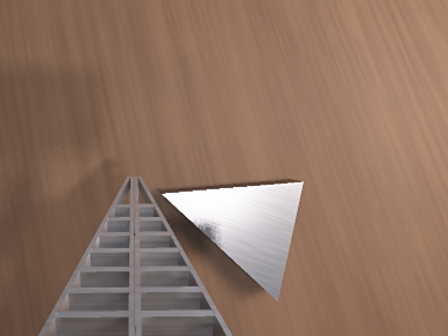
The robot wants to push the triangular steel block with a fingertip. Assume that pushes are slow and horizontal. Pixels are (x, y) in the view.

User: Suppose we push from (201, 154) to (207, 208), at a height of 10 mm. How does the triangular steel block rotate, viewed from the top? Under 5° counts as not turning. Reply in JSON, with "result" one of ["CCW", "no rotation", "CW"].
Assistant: {"result": "CCW"}
